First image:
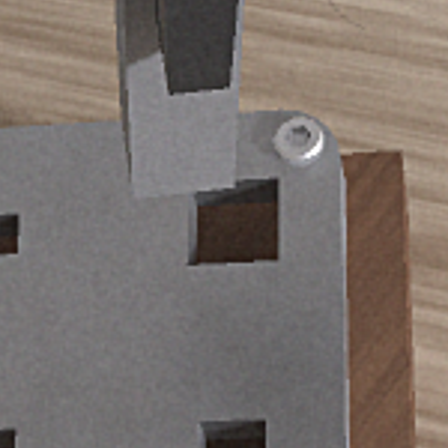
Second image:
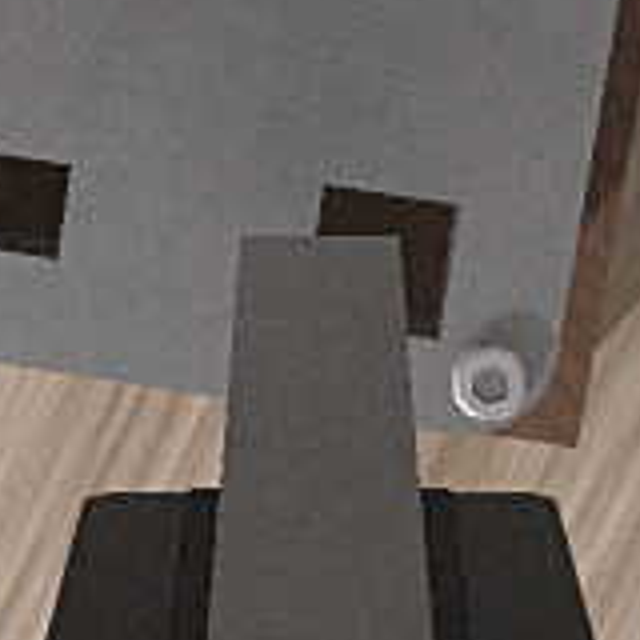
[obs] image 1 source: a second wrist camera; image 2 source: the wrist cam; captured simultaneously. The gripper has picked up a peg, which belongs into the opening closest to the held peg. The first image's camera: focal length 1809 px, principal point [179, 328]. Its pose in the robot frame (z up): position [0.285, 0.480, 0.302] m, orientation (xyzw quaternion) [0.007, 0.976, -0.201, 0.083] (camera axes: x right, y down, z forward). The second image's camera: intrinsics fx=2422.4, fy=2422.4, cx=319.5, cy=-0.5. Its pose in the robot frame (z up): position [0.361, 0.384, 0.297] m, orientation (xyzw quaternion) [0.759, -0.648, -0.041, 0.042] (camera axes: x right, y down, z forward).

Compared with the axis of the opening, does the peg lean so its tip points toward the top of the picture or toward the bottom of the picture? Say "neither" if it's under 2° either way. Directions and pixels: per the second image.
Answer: up
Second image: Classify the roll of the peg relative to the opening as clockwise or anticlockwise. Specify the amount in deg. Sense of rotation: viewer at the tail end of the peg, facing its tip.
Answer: 9° anticlockwise
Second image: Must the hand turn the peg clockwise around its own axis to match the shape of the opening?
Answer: yes
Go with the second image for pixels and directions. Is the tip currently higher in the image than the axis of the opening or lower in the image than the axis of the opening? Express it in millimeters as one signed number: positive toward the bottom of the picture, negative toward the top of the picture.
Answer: -3.3
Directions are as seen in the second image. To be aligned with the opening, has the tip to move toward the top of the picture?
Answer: no
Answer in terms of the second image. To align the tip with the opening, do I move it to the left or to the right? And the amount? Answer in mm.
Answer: 5.2 mm right
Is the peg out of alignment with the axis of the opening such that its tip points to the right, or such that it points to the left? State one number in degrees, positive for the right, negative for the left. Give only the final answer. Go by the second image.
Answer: 0
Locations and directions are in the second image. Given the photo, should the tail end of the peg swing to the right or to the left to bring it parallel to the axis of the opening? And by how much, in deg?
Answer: 0°
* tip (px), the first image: [176, 149]
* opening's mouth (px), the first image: [233, 221]
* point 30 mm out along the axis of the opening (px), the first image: [198, 107]
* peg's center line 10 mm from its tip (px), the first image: [176, 103]
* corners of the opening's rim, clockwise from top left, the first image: [188, 183], [279, 177], [279, 260], [187, 265]
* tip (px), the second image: [320, 309]
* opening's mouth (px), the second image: [381, 262]
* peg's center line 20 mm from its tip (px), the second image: [320, 429]
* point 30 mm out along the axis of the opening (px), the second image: [388, 351]
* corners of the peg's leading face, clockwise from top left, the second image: [241, 236], [398, 236], [397, 381], [242, 381]
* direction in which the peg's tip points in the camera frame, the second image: [0.00, -0.28, 0.96]
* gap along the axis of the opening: 30.3 mm
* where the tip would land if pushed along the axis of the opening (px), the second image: [322, 225]
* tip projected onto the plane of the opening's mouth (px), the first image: [214, 260]
